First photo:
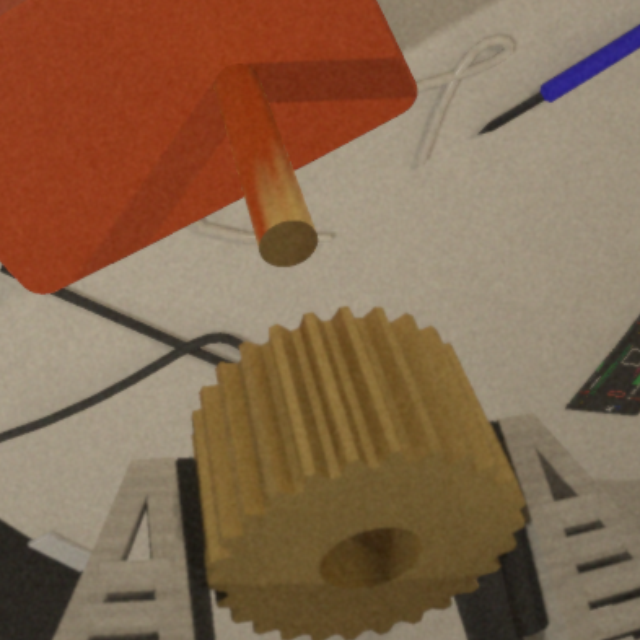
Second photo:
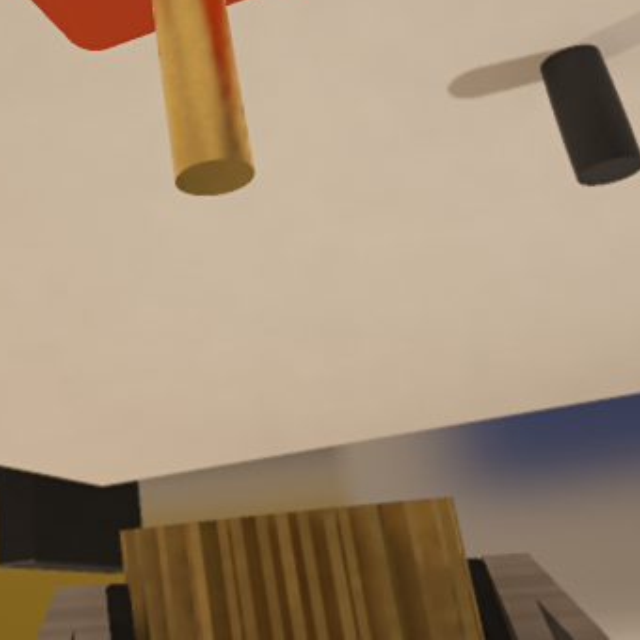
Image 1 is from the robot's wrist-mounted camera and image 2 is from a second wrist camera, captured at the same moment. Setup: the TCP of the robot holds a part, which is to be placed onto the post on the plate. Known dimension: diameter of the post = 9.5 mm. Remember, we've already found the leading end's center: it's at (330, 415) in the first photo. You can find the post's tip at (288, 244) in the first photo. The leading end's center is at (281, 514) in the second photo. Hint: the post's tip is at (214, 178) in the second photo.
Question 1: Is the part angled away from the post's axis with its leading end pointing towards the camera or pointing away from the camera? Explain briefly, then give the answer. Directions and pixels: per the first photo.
If it were straight, the part would be seen about 53° from end-on
It's seen about 47° from end-on
Its rear end leans 53 - 47 = 6° towards the camera, so its leading end points away from the camera
Answer: Away
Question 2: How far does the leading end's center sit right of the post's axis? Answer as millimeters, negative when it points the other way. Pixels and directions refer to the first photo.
-1.4
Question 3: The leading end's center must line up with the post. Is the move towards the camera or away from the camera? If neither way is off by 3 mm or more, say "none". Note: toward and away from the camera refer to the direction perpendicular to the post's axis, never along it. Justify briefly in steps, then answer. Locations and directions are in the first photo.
The first photo: leading end at (330, 415), post at (288, 244)
The second photo: leading end at (281, 514), post at (214, 178)
Let g be the gap along the axis, d the offset away from the first photo's camera, and s the offset to the right in the first photo
s ≈ -1.4 mm
In the first photo it looks 21.8 mm out along the axis: 0.66 g + 0.75 d + 0.01 s = 21.8
In the second photo it looks 35.9 mm out along the axis: 0.9 g - 0.44 d + 0.04 s = 35.9
Solving: g = 37.9 mm, d = -4.2 mm
Answer: Away
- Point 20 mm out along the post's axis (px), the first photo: (316, 333)
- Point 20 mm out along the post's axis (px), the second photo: (239, 339)
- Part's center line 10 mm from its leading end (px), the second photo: (298, 619)
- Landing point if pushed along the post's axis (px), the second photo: (230, 191)
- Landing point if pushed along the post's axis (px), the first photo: (273, 226)
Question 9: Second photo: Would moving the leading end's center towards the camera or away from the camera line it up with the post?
Towards
